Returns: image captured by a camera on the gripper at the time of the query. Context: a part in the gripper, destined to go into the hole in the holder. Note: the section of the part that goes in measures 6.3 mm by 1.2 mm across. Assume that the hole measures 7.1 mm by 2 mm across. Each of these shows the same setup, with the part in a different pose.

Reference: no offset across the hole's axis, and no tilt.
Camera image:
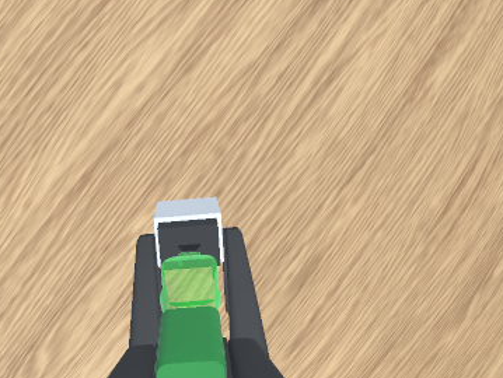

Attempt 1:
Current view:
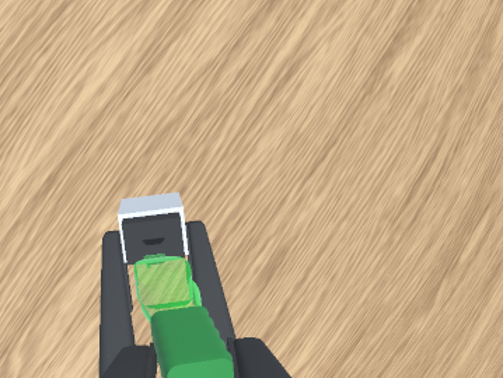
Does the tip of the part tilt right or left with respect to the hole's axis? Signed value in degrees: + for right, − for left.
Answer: -6
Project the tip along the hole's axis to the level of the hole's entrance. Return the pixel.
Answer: [153, 246]
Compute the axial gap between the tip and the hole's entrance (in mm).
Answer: 11.0

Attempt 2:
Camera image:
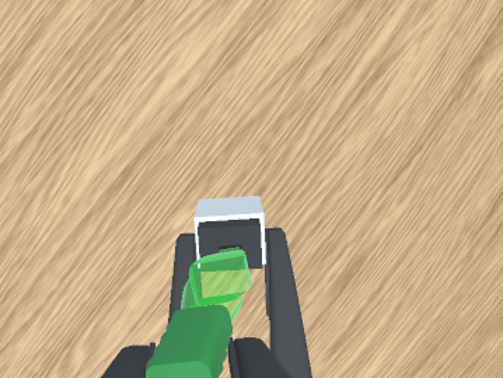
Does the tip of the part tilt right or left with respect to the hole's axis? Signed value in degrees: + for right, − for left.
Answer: 6
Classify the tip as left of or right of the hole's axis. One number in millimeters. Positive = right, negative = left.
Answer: -0.2
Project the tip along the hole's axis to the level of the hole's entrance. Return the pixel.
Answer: [229, 248]
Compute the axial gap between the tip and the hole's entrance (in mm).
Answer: 1.3

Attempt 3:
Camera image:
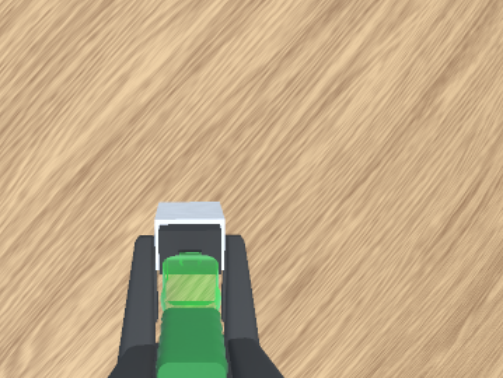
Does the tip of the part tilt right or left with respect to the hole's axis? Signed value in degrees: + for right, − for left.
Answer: 0
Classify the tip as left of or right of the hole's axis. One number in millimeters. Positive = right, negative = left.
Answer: 0.0
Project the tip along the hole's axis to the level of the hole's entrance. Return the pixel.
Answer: [190, 253]
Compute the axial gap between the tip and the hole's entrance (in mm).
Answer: 0.2
